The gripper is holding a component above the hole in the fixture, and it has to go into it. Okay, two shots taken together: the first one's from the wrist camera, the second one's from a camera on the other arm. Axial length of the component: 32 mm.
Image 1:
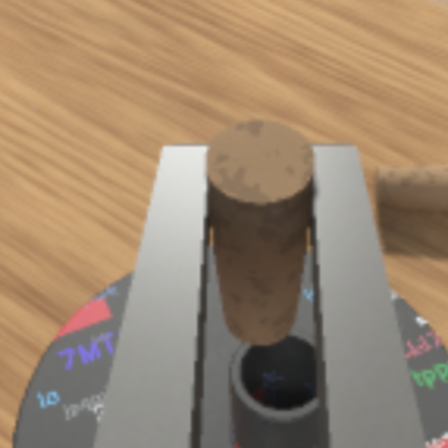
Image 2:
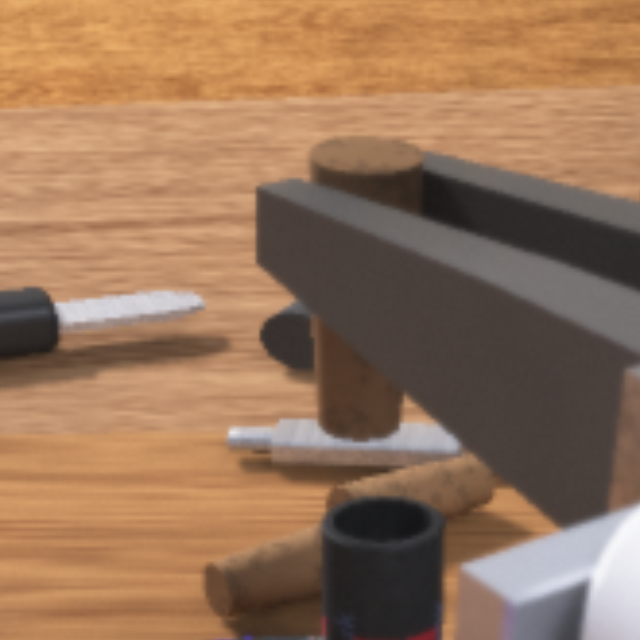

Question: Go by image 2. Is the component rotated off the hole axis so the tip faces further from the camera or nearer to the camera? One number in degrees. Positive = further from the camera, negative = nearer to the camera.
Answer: 3
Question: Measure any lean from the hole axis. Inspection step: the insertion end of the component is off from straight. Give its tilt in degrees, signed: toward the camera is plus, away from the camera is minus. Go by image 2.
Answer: -3°
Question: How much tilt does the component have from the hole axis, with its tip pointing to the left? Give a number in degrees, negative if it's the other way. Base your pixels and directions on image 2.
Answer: 2
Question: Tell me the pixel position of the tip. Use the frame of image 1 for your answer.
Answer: [260, 313]
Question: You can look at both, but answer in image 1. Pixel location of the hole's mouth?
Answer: [282, 371]
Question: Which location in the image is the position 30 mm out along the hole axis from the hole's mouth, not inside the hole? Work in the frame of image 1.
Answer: [286, 236]
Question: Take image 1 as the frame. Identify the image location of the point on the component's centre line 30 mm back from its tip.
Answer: [260, 170]
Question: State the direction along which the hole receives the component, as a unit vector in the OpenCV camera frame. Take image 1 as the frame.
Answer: [0.00, 0.79, 0.62]
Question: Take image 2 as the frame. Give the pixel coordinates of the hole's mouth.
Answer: [382, 520]
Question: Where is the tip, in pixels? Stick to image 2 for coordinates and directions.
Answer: [359, 423]
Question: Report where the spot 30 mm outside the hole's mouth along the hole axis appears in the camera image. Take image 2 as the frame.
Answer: [382, 282]
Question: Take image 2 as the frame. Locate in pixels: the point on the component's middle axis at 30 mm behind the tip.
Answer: [366, 171]
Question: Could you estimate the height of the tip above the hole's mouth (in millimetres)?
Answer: 13.5 mm
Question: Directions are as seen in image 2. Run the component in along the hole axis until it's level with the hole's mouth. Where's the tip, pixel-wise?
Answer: [359, 526]
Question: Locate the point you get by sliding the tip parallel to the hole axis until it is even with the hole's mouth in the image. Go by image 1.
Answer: [259, 369]
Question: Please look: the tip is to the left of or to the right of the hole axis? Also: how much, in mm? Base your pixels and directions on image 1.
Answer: left, 3.3 mm
